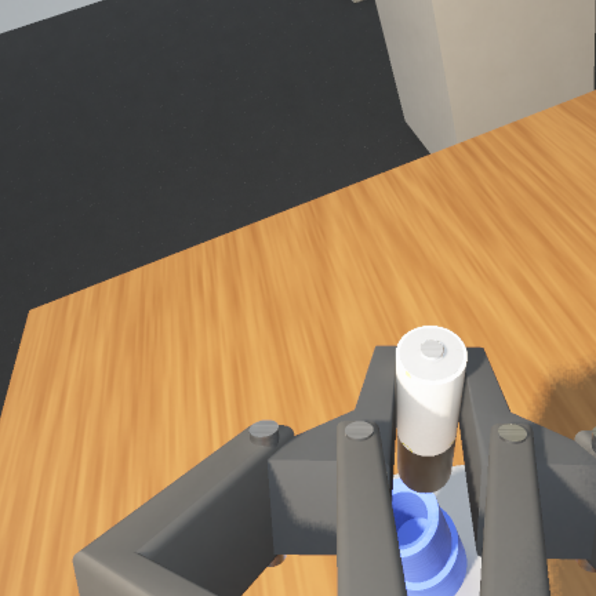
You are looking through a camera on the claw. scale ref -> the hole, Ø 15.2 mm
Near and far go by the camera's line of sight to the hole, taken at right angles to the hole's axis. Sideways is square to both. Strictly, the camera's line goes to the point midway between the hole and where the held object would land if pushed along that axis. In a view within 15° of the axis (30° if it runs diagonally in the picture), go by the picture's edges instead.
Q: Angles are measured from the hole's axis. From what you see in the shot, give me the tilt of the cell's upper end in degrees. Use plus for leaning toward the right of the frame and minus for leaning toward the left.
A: 11°
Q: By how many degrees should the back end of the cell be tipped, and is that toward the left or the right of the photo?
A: 11°, toward the left.
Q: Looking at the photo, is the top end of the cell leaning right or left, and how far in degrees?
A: Right, 11°
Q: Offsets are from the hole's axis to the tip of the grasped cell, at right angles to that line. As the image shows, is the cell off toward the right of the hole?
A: Yes
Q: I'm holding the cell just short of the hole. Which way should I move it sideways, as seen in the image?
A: Left.
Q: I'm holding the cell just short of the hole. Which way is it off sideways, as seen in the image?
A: Right.
